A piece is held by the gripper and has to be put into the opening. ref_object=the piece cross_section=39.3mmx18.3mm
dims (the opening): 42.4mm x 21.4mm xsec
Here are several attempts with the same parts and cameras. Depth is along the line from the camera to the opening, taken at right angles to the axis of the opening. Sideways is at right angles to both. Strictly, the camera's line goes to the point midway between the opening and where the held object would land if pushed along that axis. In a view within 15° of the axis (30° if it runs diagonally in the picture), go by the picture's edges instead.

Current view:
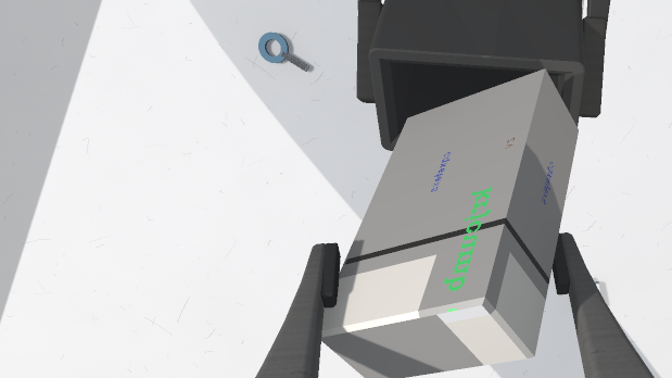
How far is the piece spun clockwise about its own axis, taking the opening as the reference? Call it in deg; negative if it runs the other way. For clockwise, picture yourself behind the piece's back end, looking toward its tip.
-31

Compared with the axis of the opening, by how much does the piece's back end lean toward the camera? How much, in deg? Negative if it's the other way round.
-2
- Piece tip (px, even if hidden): (492,121)
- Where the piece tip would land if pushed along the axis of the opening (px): (493,110)

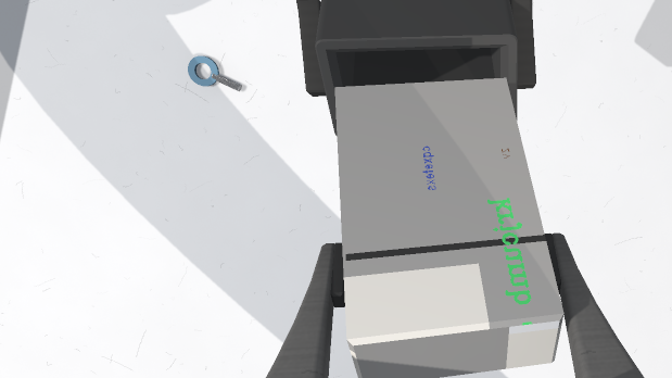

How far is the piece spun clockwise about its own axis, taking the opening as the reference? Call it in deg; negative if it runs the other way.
1

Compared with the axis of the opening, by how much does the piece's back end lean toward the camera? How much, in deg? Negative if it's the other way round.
-6

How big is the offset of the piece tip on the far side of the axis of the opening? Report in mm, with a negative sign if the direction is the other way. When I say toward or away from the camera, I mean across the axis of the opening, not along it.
-8.1
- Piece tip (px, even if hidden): (424,110)
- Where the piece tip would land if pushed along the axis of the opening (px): (422,62)

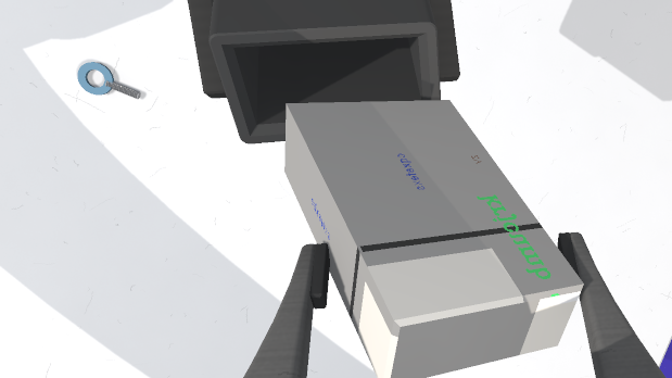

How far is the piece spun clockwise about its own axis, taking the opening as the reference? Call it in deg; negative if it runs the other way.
13

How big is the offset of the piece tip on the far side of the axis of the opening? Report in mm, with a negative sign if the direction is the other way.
4.6
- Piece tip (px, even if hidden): (367,132)
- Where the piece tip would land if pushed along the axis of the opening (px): (363,101)

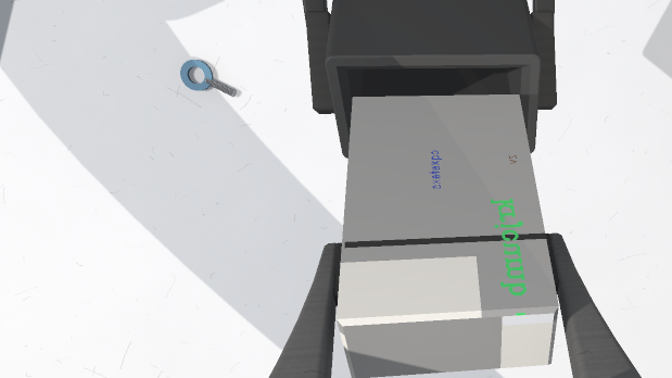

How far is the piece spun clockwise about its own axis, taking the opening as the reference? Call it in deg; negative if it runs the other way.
0

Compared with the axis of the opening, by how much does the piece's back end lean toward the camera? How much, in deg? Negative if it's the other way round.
0

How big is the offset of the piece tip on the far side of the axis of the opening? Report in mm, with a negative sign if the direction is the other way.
0.0
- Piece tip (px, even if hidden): (439,125)
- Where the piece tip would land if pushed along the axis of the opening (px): (438,110)

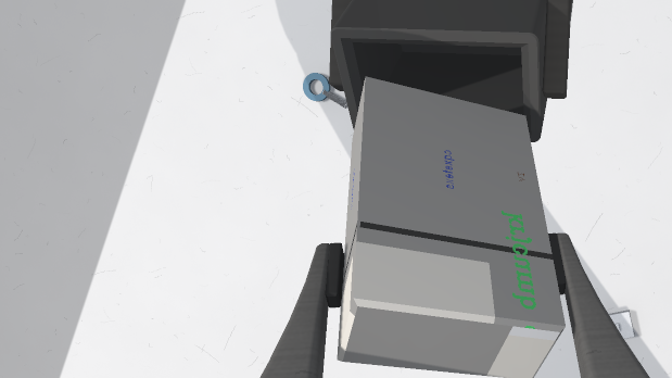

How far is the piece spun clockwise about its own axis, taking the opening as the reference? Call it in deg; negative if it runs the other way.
22

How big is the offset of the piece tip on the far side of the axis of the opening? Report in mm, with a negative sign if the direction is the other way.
2.9
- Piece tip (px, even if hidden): (439,125)
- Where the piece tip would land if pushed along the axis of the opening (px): (447,102)

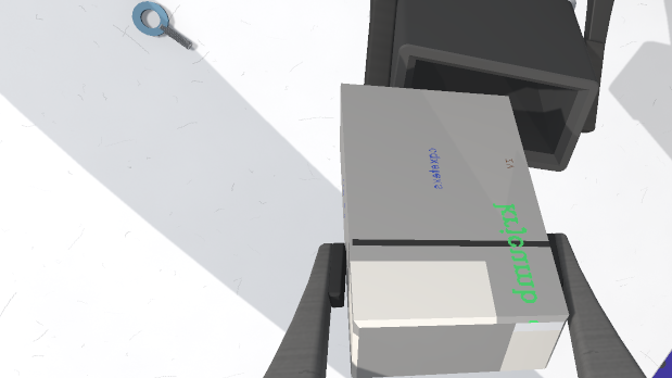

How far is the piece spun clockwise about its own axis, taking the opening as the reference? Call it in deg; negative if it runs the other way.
-4

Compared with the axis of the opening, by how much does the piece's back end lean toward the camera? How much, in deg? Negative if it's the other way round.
-3

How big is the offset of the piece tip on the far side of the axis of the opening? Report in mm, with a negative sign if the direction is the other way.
-5.7
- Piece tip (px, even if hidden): (423,118)
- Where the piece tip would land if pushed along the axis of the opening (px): (422,102)

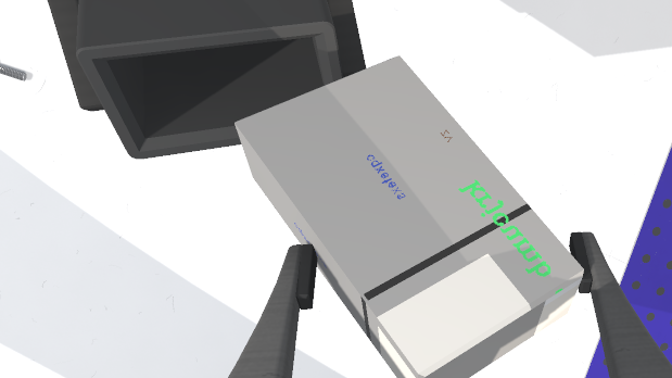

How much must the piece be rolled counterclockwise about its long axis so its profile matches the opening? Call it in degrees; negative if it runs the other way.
0

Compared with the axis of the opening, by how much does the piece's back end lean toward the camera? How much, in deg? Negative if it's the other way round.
-7
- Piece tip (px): (324,113)
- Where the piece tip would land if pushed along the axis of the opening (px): (316,83)
